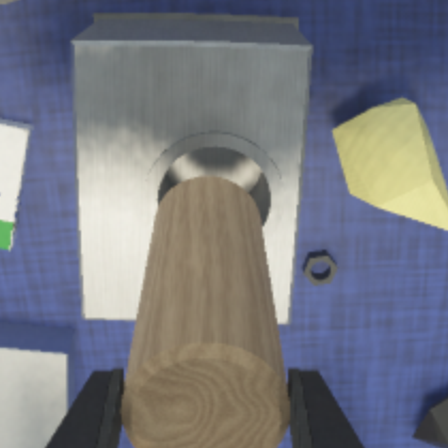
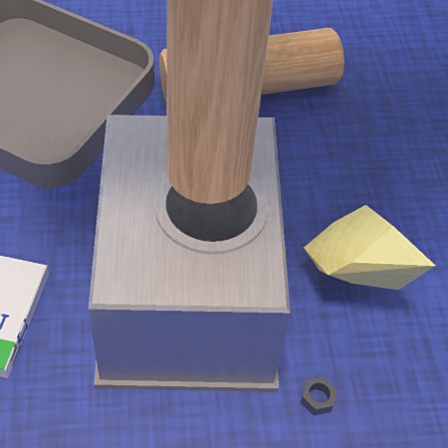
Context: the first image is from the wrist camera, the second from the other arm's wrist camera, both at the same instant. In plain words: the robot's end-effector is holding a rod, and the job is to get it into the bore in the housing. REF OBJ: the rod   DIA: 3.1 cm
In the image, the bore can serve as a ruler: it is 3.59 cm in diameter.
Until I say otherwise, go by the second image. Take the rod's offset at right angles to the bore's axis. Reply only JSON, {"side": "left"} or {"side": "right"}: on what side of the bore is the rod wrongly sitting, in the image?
{"side": "left"}

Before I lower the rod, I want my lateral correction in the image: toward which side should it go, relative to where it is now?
The right.

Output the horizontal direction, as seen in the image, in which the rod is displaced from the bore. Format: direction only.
left
